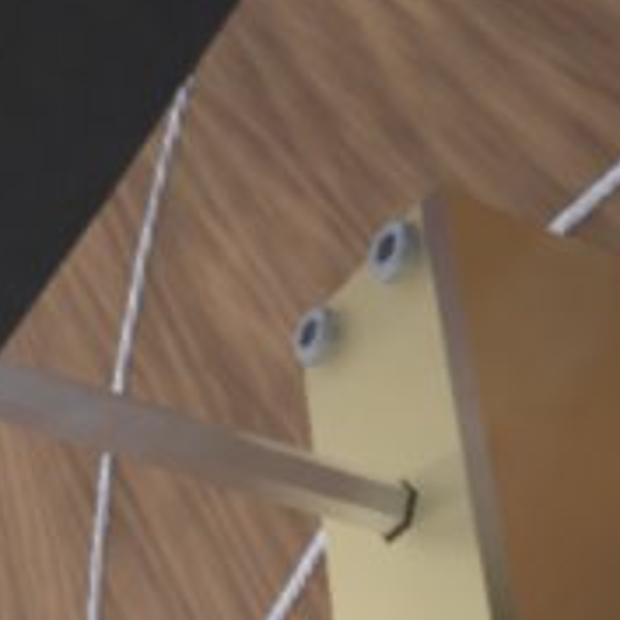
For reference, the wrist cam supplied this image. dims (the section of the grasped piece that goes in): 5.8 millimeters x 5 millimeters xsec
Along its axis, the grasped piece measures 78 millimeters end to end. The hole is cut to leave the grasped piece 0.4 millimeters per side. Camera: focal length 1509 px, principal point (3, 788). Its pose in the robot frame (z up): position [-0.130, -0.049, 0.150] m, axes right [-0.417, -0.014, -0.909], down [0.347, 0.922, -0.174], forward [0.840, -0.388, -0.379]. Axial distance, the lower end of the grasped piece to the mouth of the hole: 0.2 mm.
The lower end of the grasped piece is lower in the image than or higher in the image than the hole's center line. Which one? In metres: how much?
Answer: higher, 0.0002 m
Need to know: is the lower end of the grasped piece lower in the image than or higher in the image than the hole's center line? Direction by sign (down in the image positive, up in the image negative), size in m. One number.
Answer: -0.0002
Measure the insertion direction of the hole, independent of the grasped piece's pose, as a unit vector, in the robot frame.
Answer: [0.00, 0.00, -1.00]
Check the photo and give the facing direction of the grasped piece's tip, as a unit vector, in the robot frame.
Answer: [0.00, 0.00, -1.00]
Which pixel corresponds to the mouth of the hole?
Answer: (396, 511)
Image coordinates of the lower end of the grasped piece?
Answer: (394, 508)
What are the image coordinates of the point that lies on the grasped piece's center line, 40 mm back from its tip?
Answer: (42, 401)
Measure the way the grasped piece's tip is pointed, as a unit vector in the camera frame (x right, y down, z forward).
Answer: [0.91, 0.18, 0.38]
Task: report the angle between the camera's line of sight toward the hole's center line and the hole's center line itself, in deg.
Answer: 56 deg
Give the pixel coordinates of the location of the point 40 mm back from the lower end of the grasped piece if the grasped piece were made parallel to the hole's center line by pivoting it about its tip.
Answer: (42, 402)
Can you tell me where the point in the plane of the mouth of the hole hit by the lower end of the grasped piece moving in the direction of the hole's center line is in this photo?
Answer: (395, 508)
